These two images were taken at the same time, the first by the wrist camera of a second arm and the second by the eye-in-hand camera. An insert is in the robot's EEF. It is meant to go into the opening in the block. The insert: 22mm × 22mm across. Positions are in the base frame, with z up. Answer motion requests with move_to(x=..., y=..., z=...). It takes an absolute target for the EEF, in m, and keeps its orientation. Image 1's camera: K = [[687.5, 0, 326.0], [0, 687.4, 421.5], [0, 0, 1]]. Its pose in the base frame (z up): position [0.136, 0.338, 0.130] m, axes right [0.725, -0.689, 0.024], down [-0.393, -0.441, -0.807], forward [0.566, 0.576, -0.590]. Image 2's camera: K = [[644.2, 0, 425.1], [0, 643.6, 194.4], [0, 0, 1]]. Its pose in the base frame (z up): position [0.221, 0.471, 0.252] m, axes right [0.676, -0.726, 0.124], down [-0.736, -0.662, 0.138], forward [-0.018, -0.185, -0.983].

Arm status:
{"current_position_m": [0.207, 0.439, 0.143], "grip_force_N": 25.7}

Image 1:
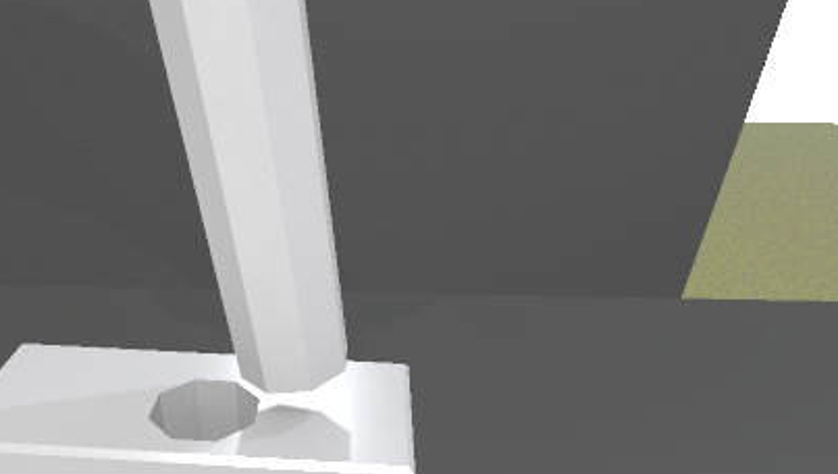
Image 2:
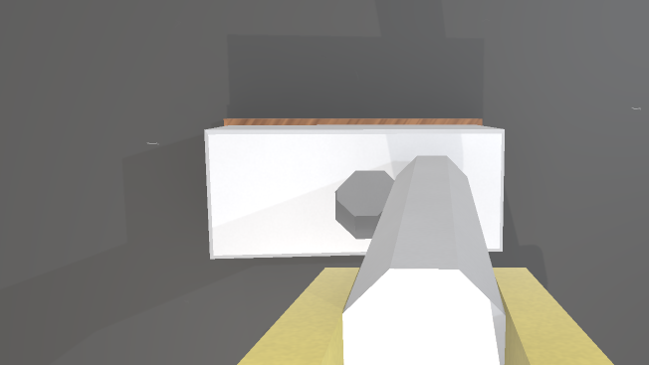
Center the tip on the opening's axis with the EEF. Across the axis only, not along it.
move_to(x=0.190, y=0.449, z=0.143)
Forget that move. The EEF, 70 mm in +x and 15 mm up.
move_to(x=0.277, y=0.439, z=0.158)
